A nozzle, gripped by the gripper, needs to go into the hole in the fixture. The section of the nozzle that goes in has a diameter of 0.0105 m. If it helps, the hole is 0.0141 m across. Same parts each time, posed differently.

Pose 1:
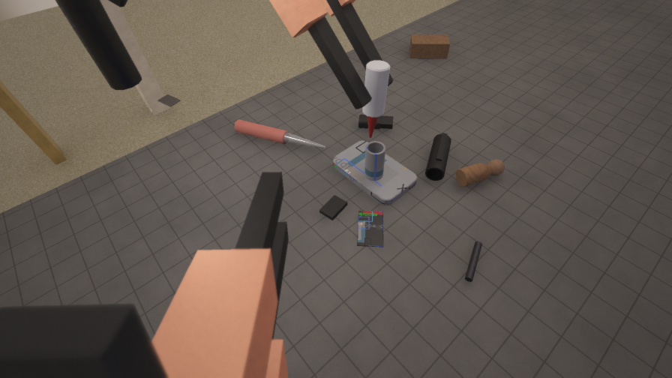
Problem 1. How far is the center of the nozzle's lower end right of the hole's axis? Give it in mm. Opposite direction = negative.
-5.1
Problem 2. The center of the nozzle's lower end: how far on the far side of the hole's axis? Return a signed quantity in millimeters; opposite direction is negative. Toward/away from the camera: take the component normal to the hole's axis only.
7.3
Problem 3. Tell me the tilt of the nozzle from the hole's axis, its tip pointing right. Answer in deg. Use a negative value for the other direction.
-3

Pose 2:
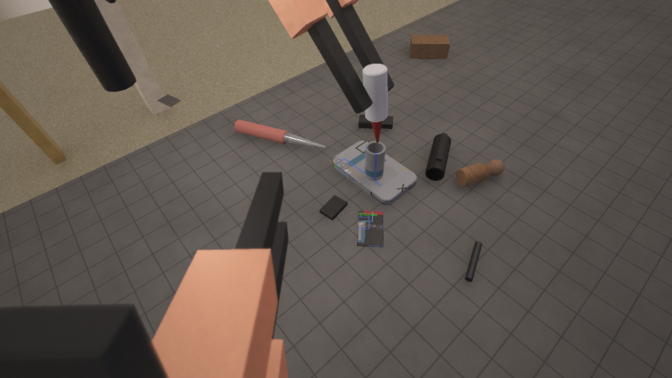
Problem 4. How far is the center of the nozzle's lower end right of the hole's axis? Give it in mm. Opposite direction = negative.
1.4
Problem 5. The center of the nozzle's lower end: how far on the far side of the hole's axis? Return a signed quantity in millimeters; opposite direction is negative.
-1.8
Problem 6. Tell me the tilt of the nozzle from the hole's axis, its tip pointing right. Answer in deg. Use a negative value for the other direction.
5

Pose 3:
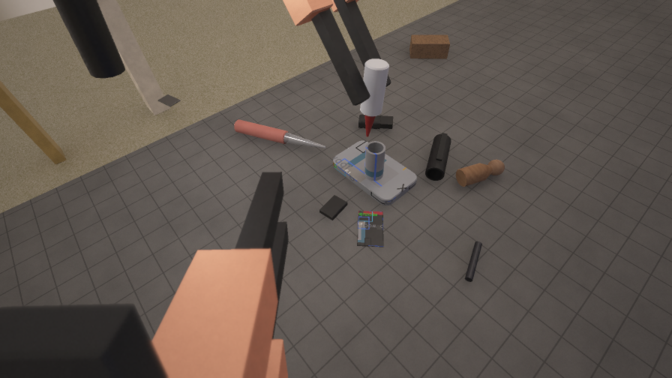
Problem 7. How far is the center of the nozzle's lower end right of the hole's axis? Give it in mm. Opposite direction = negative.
-7.7
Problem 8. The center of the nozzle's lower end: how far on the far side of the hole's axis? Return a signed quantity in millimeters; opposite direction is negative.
5.6
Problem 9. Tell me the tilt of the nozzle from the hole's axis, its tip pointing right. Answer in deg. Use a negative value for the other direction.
-5

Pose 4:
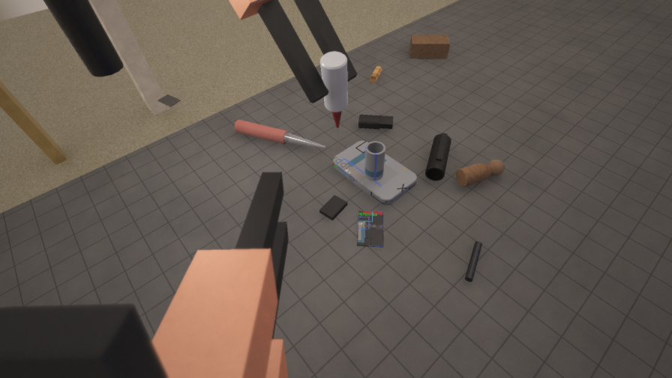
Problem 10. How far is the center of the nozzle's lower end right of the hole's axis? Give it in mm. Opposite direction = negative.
-32.8
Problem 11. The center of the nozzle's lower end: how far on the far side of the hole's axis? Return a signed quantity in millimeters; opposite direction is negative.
-1.9
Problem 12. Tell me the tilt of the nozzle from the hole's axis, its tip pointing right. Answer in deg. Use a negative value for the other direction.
0

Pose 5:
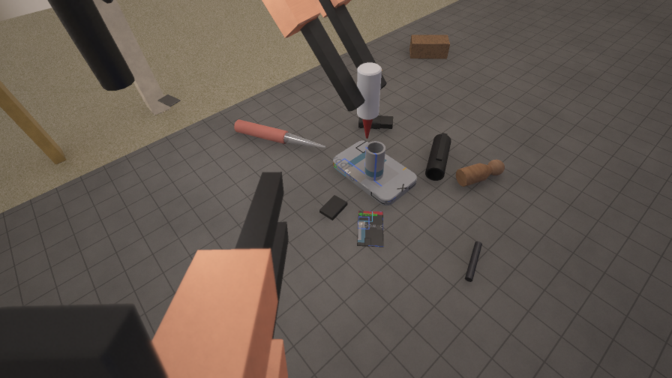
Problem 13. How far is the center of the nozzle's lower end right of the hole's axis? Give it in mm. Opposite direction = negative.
-8.0
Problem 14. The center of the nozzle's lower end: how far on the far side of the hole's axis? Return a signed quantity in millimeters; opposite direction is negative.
5.5
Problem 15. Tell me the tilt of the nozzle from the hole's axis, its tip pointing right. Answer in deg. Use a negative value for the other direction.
0

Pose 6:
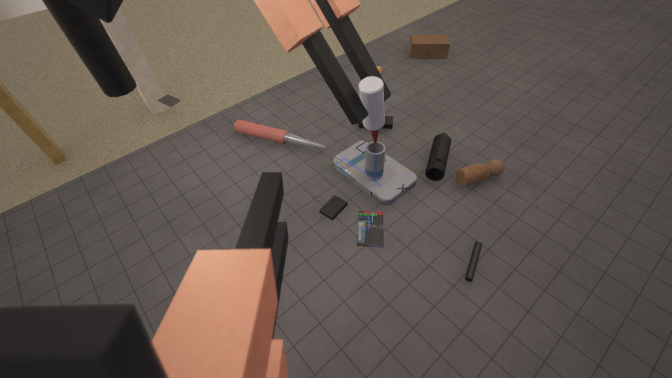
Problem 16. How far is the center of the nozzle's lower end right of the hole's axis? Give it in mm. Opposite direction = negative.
-0.3
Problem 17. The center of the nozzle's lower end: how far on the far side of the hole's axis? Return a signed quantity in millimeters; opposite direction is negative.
3.3
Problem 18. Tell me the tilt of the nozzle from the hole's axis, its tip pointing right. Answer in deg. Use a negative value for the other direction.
5

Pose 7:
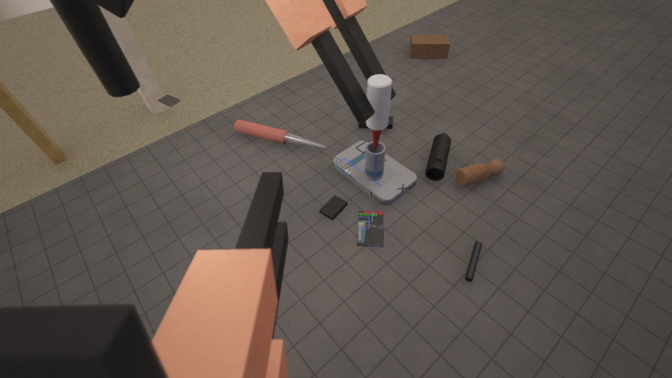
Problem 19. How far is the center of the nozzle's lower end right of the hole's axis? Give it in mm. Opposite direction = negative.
0.0
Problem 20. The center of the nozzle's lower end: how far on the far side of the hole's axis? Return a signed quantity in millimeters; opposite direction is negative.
0.0
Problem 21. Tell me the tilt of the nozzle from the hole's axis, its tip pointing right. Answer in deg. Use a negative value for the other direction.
0

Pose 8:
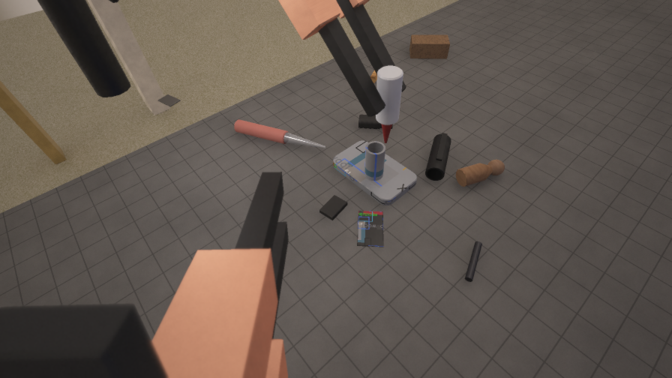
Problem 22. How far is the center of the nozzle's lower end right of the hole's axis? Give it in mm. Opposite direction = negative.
8.4
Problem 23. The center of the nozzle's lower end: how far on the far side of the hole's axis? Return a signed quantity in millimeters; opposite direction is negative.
-4.9
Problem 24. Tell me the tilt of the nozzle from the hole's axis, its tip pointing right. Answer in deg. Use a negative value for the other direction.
1
